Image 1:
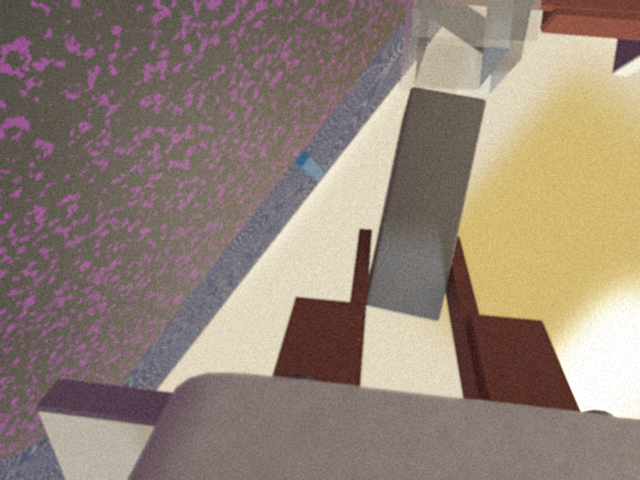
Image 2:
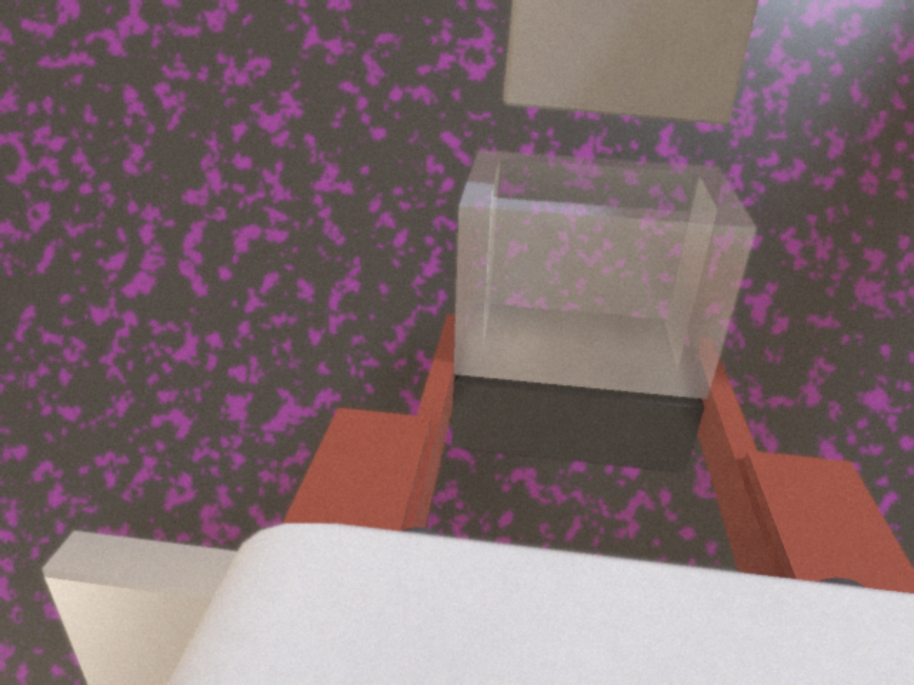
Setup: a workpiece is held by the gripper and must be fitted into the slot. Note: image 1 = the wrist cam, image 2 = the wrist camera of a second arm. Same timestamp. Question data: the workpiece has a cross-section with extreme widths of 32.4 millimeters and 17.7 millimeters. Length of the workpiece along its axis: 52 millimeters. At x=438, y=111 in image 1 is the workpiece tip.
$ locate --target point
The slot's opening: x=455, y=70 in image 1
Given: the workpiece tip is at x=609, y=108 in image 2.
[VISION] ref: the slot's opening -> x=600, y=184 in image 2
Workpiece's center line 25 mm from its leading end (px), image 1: x=419, y=203
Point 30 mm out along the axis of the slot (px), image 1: x=445, y=184
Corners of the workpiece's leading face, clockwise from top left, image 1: x=412, y=86, x=485, y=99, x=459, y=130, x=402, y=120
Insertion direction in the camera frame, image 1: [0.08, -1.00, -0.04]
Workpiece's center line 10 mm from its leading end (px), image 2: x=621, y=37
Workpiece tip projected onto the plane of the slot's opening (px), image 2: x=599, y=177
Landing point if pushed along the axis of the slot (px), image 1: x=442, y=69
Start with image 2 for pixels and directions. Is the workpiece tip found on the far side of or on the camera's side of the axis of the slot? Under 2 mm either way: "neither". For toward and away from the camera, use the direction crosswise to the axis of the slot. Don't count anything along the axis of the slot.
Far side
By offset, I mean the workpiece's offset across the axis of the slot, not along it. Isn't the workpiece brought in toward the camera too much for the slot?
No
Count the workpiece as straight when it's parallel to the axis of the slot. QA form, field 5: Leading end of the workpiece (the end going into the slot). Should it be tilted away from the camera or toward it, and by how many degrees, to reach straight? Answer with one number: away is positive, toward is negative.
7°
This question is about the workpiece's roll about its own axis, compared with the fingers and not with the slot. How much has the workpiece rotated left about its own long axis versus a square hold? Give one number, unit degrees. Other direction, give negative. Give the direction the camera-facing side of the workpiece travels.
0
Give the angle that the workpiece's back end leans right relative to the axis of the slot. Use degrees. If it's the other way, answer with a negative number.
1
